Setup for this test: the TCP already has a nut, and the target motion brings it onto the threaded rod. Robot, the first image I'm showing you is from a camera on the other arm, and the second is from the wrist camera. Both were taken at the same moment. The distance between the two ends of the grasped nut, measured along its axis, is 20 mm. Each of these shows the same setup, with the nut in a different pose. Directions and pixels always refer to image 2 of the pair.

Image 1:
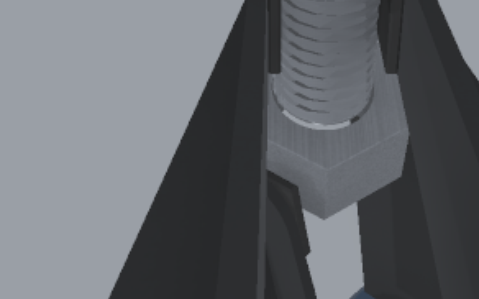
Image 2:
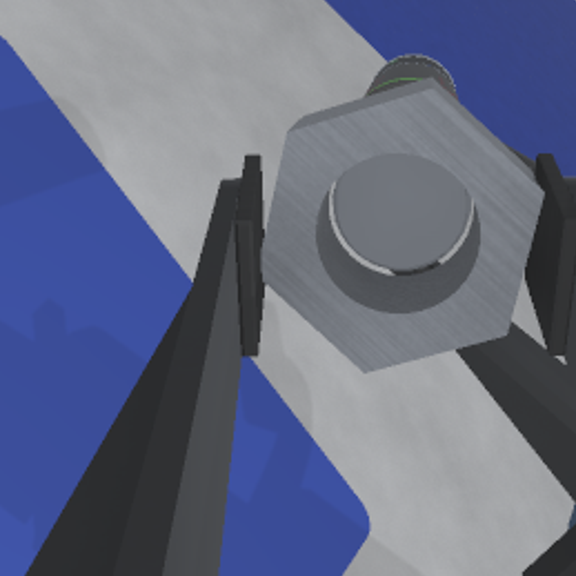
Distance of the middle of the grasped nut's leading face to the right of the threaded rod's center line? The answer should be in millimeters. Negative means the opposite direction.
0.0

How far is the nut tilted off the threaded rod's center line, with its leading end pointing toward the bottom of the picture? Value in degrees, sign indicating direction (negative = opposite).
0

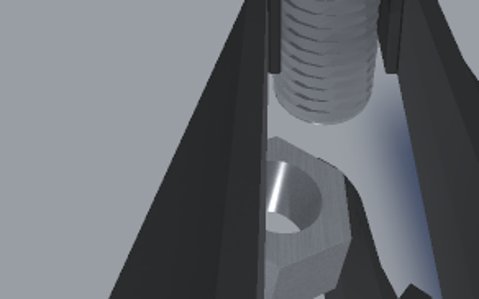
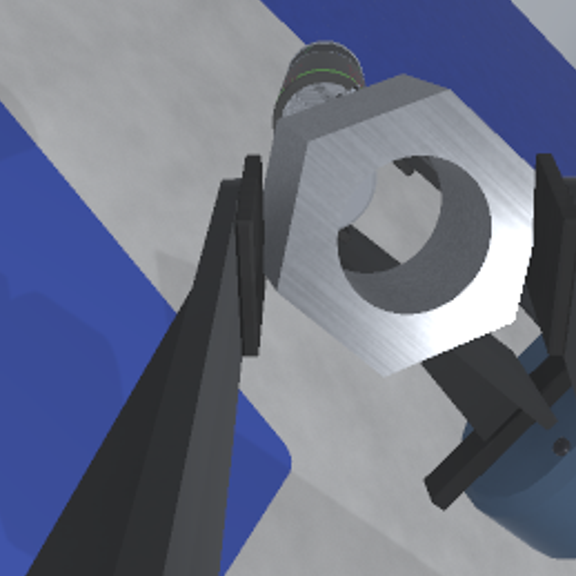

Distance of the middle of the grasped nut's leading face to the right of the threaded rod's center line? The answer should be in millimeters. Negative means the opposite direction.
9.1

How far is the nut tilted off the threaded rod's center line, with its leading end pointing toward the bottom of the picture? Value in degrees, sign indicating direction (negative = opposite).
0

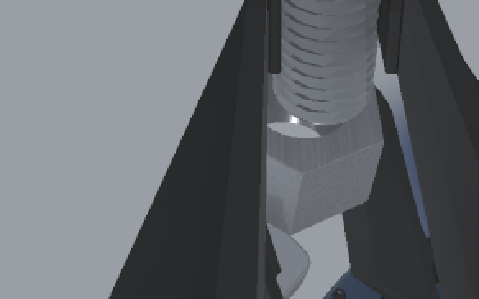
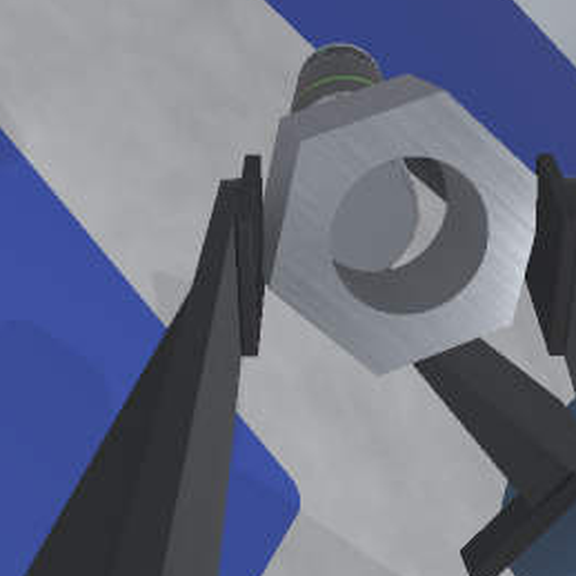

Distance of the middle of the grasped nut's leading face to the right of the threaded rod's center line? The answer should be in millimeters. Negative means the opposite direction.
4.3

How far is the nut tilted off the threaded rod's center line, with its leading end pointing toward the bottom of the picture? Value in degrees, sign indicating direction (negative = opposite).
-1

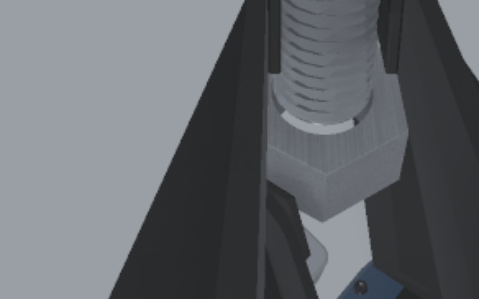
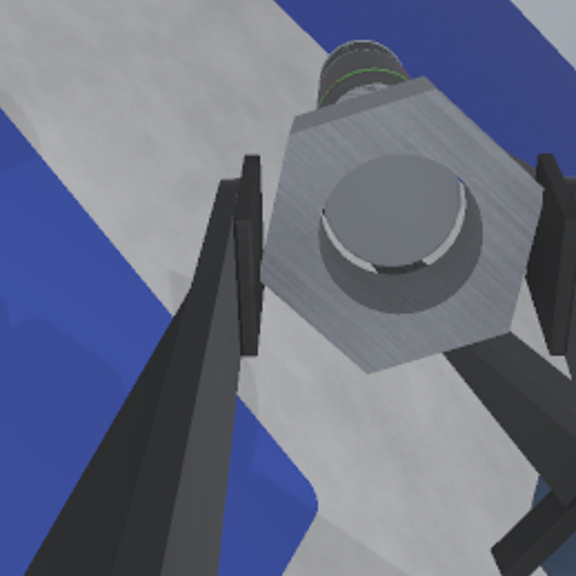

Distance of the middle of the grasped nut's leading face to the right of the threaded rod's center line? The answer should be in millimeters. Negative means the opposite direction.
0.0

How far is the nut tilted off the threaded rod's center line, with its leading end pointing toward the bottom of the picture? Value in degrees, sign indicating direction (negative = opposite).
1

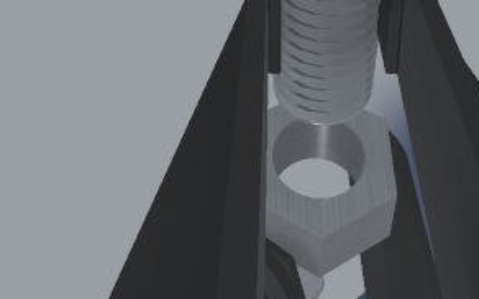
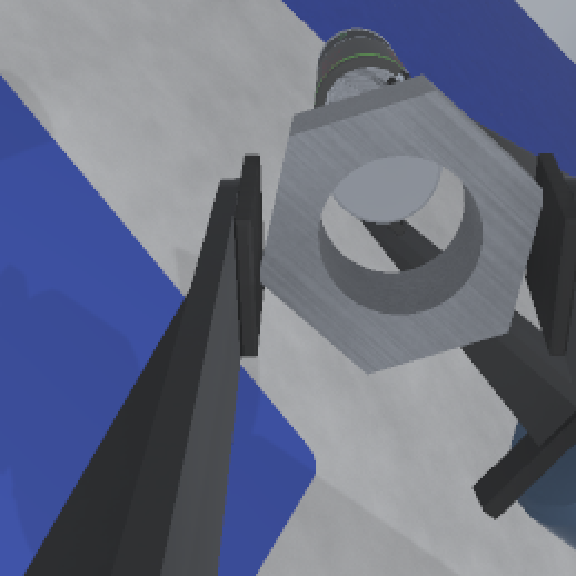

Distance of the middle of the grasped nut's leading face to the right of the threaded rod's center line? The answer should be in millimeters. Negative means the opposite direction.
0.0

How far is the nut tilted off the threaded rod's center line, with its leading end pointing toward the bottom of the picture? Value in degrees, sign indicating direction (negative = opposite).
0
